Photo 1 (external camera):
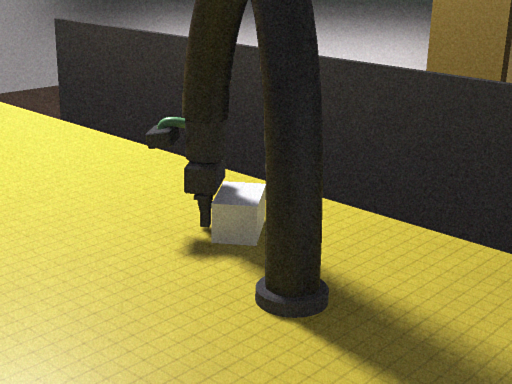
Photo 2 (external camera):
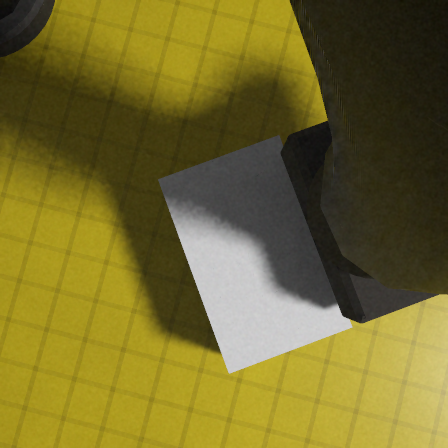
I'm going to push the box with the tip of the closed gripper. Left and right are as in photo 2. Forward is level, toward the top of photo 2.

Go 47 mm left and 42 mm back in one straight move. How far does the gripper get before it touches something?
About 10 mm
